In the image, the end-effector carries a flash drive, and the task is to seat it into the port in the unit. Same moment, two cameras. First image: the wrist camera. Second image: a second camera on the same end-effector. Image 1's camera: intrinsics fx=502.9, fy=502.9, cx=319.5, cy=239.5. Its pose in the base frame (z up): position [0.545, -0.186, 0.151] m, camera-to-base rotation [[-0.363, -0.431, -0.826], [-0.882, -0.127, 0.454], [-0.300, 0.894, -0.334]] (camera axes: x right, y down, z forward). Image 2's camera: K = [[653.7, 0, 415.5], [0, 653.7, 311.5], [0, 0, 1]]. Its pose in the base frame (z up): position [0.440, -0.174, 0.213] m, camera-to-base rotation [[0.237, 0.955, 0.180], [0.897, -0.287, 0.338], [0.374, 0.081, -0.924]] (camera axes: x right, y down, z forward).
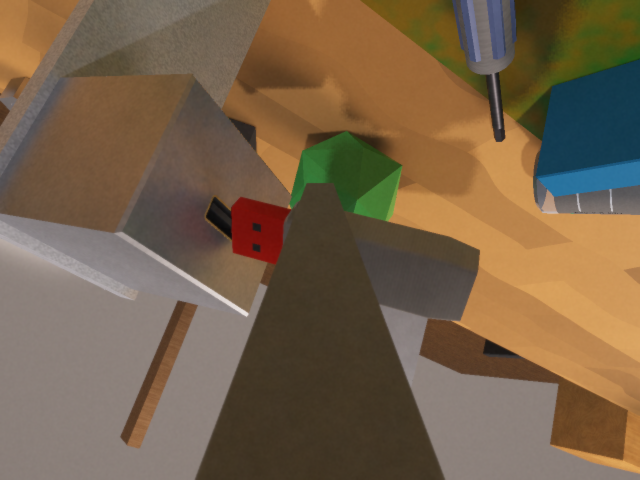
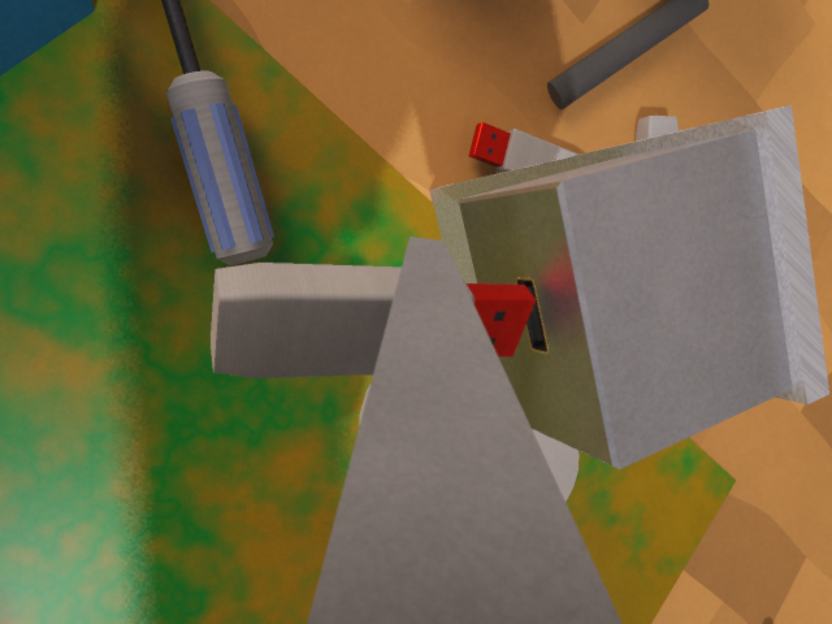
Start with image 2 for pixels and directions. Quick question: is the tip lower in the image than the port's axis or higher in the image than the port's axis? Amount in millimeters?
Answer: 0 mm
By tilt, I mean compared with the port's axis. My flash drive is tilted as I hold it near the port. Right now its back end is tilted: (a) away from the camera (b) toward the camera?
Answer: b
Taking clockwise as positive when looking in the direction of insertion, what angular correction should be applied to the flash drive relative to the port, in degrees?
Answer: -32°
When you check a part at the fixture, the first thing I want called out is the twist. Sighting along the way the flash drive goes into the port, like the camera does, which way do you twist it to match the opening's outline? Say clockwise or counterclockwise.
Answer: counterclockwise
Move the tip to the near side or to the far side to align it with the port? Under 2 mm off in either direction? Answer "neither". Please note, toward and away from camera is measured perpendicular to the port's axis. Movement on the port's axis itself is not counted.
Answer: neither
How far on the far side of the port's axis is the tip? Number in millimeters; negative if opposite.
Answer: -1
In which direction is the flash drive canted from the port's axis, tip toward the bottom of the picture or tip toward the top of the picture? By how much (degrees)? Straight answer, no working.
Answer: 16° down
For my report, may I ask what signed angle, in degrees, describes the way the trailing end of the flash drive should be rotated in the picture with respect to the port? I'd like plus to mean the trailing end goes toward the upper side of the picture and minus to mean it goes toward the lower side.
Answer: -16°
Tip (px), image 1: (235,225)
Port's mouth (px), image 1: (225,220)
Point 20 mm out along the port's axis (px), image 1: (307,231)
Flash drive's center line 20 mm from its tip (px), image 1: (326,248)
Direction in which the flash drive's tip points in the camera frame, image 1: [-0.95, -0.25, 0.19]
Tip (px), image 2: (519,321)
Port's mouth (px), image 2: (532,315)
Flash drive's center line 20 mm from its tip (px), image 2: (407,321)
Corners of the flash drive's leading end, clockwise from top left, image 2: (525,283), (537,299), (513,357), (503,340)
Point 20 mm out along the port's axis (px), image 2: (427,351)
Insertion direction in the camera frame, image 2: [0.90, -0.29, 0.34]
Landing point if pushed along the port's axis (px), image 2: (534,315)
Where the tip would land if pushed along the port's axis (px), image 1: (224,223)
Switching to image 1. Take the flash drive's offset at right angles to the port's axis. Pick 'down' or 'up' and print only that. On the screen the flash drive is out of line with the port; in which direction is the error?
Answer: down
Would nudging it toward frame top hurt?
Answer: No
